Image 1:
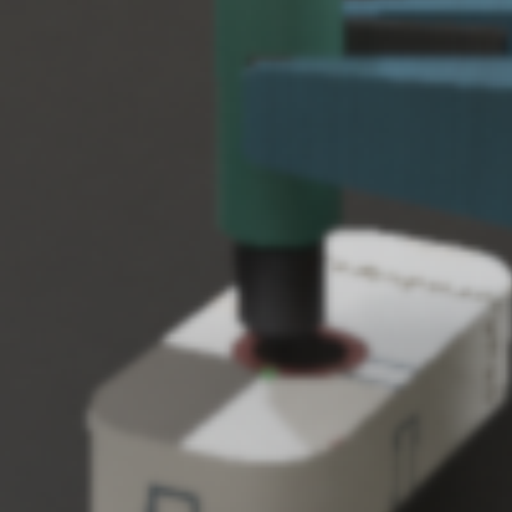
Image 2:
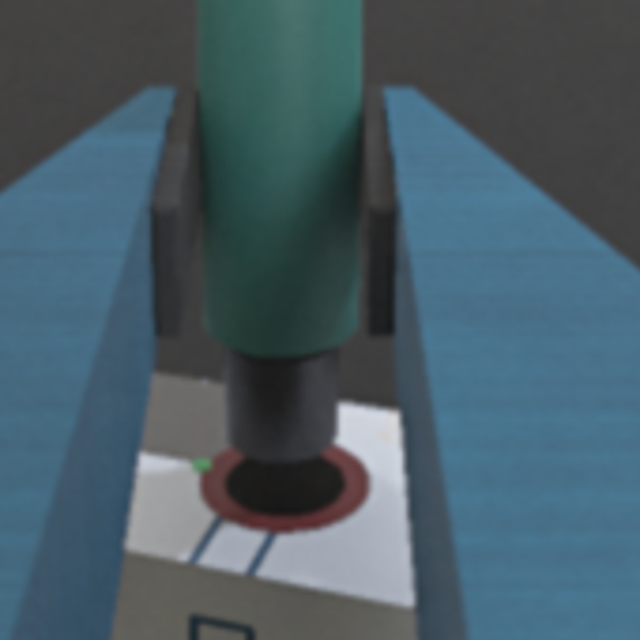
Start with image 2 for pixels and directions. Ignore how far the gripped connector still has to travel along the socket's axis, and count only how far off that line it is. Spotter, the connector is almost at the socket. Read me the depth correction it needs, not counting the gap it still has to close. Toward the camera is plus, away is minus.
+2.3 mm
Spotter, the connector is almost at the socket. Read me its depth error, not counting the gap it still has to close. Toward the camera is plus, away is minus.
-2.3 mm
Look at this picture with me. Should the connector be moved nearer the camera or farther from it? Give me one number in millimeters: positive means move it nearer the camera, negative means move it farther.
+2.3 mm
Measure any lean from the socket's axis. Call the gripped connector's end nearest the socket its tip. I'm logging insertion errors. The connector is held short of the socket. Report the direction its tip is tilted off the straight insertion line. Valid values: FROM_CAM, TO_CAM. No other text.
TO_CAM
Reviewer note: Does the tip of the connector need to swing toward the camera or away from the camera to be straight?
The tip needs to swing 2° away from the camera.
